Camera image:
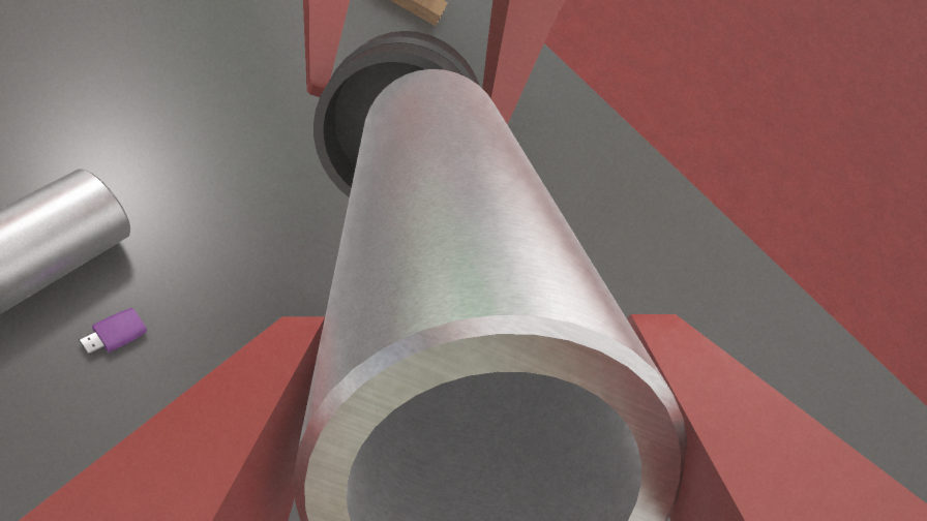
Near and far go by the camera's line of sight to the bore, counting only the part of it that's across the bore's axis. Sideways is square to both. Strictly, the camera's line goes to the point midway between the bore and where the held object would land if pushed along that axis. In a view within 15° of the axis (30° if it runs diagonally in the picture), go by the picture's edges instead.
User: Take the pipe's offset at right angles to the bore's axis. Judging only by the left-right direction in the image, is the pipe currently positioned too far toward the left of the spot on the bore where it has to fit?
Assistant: No
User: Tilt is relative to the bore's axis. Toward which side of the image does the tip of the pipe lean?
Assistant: Left
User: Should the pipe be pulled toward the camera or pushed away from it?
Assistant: pushed
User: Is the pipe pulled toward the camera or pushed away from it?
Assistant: pulled
